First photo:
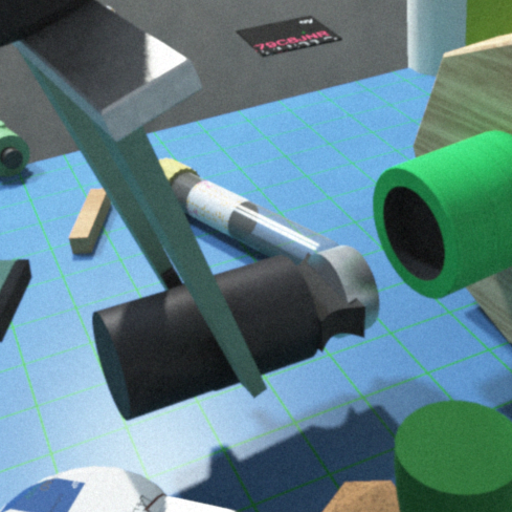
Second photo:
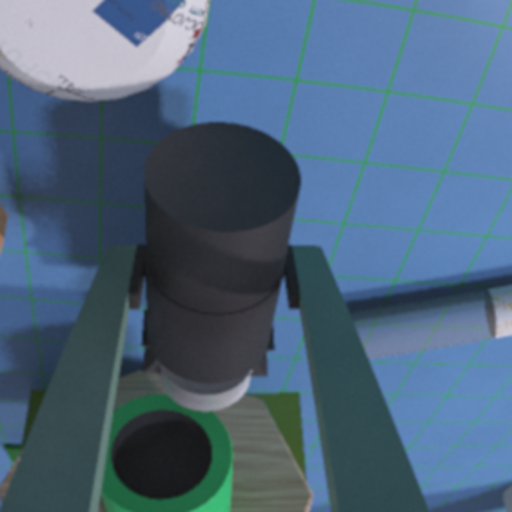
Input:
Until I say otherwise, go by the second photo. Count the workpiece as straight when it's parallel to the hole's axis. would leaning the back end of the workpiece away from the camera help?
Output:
yes
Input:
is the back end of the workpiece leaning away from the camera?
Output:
no
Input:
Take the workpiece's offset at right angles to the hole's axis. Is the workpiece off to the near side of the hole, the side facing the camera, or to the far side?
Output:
far
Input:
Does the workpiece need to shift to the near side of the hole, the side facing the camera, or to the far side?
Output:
near
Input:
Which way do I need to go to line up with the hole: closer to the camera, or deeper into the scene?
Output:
Closer to the camera.
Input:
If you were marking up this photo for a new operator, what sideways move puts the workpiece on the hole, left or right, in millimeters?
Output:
Left, 14.1 mm
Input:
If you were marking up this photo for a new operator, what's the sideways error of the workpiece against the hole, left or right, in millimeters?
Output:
Right, 14.1 mm
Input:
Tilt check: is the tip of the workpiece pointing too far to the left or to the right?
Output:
left
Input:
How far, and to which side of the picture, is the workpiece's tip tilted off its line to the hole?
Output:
3° to the left
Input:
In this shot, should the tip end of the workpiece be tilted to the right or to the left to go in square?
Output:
It should be tilted to the right.
